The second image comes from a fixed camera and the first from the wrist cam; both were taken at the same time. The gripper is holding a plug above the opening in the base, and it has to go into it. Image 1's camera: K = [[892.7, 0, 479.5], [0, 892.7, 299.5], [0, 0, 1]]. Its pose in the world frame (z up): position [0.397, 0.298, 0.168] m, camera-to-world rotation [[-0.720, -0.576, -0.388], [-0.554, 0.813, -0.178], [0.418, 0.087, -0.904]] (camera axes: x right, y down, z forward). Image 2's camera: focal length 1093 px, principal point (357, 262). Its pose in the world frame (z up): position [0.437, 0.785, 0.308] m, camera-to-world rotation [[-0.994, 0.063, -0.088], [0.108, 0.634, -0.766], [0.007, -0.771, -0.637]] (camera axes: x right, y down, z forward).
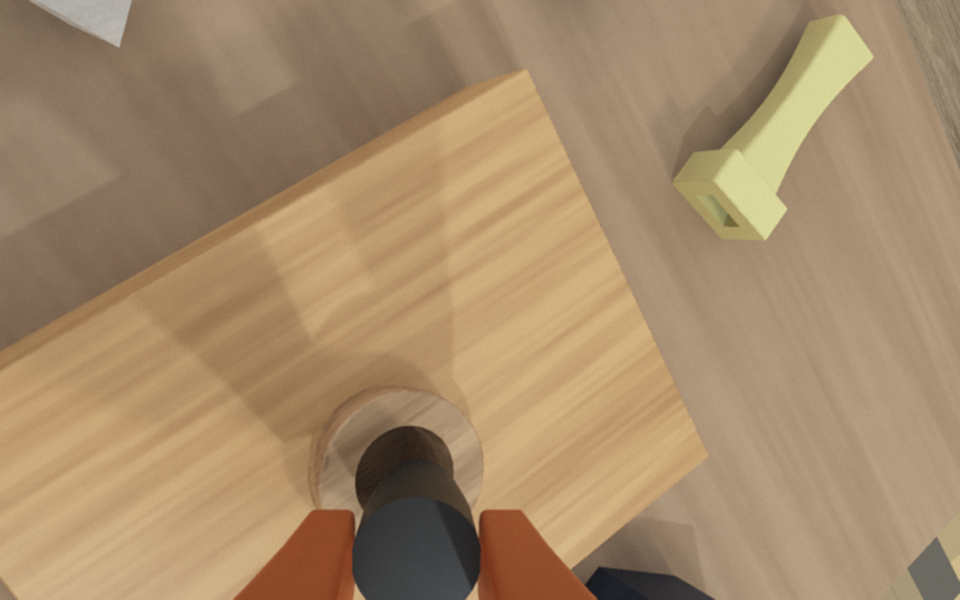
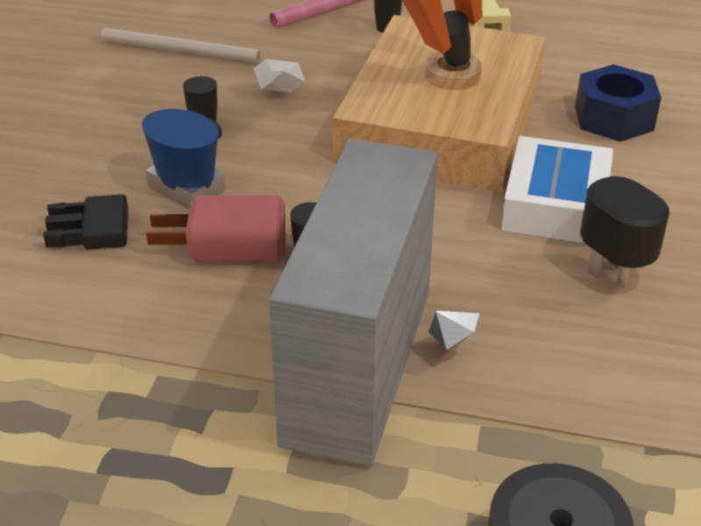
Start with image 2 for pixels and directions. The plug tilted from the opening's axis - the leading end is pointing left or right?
Right
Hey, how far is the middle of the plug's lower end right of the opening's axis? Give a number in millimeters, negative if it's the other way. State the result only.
2.0
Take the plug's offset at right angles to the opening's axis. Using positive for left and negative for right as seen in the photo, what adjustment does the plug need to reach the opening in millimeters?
+2.0 mm
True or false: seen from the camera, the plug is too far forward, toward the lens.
True
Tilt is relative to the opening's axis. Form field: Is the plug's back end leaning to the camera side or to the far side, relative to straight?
The back end leans 17° to the camera side.
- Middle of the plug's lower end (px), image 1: (417, 498)
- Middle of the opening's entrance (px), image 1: (405, 477)
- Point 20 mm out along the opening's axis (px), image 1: (453, 514)
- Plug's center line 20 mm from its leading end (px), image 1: (416, 549)
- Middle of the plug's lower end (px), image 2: (458, 56)
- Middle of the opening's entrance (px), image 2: (453, 63)
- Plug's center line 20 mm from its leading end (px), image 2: (451, 28)
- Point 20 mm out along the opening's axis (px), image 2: (456, 27)
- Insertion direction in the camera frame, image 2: [-0.01, 0.77, 0.64]
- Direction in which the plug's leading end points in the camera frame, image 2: [0.23, 0.55, 0.80]
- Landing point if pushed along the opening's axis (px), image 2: (457, 64)
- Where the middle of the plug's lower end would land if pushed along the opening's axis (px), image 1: (408, 490)
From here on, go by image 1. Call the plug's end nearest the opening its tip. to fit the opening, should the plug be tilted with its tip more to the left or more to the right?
left
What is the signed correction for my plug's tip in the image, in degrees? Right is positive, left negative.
-21°
